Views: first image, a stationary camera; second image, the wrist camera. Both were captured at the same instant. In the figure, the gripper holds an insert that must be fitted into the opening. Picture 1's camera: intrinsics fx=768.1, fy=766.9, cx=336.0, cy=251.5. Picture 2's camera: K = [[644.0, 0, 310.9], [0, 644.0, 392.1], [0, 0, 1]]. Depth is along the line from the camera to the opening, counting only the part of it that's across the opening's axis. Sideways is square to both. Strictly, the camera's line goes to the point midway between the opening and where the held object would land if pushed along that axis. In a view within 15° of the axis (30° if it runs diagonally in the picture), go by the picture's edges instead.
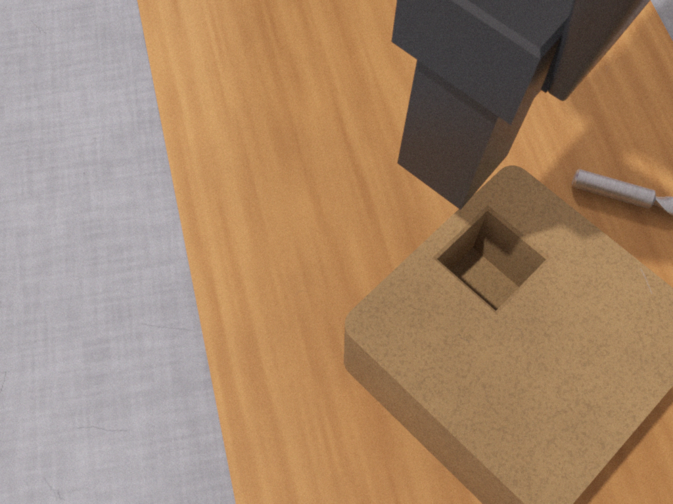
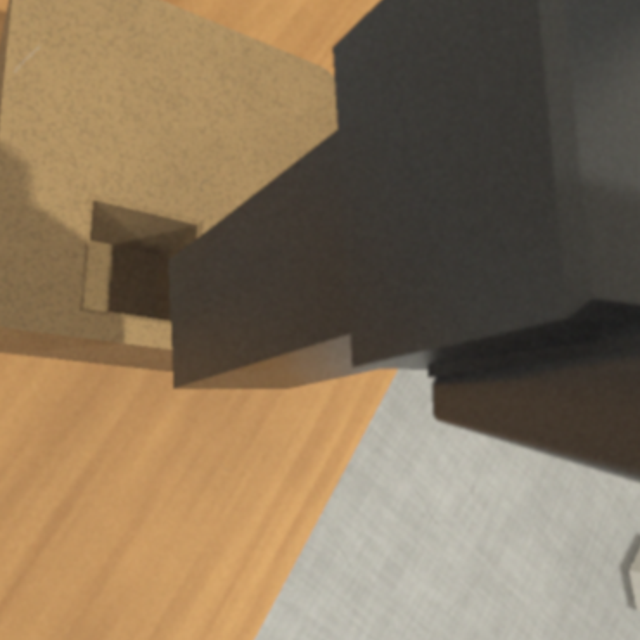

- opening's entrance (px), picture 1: (492, 257)
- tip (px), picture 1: (452, 159)
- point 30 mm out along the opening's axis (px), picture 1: (513, 212)
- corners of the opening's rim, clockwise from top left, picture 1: (437, 257), (488, 209), (547, 258), (496, 309)
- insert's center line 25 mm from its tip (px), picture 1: (469, 107)
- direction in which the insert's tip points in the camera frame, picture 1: [-0.01, 0.36, 0.93]
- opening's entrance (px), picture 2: (144, 263)
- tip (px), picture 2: (229, 327)
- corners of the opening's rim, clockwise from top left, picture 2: (94, 198), (198, 223), (192, 323), (84, 307)
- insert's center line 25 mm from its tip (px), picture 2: (312, 291)
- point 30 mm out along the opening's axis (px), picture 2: (195, 223)
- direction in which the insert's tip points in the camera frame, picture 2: [-0.54, 0.11, 0.83]
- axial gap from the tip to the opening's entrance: 39 mm
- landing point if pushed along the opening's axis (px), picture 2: (156, 354)
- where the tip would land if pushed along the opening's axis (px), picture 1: (434, 224)
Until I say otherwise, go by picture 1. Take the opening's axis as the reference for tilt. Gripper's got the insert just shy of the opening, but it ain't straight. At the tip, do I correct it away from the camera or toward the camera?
Toward
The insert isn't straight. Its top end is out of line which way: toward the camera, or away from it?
toward
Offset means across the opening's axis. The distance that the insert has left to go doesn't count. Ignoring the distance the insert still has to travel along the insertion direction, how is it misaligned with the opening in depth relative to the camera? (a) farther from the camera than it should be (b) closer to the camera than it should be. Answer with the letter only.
a
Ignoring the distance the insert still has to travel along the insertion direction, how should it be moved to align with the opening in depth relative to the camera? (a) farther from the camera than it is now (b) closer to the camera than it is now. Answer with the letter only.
b
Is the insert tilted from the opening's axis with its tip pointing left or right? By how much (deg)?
2 degrees left
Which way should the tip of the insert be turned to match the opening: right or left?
Right
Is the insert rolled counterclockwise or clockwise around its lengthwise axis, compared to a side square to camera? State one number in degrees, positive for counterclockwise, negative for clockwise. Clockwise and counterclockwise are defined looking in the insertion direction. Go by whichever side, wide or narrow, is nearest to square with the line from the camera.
-21
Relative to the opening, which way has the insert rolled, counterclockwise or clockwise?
counterclockwise
